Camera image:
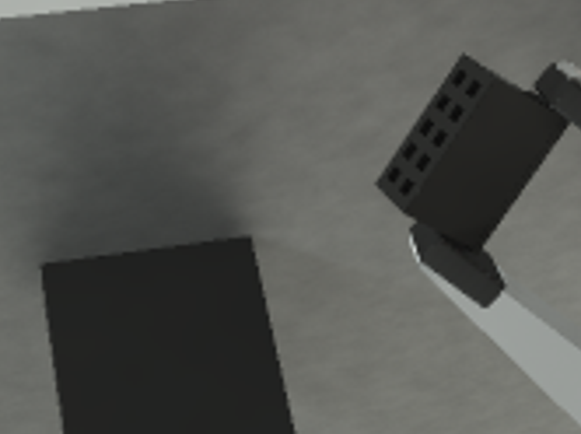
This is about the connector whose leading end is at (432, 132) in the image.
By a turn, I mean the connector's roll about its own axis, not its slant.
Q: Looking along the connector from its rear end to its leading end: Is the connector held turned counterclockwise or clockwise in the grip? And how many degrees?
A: 4.6° clockwise

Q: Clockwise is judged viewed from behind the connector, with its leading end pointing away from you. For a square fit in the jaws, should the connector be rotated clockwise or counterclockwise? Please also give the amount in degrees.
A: 4.6° counterclockwise
